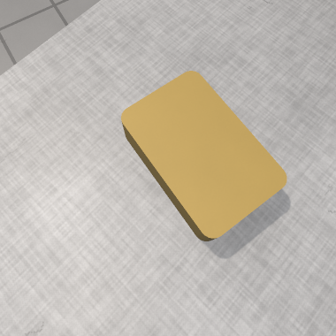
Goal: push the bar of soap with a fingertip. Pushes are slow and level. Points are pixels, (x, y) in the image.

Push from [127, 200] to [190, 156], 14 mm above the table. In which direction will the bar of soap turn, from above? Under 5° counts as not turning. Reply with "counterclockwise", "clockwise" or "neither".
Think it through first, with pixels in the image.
In the image, it goes mostly right.
The center of mass is at [198, 153].
The push's line passes through the center of mass.
Pushing right, through the center of mass, slides it with almost no turn.
Answer: neither
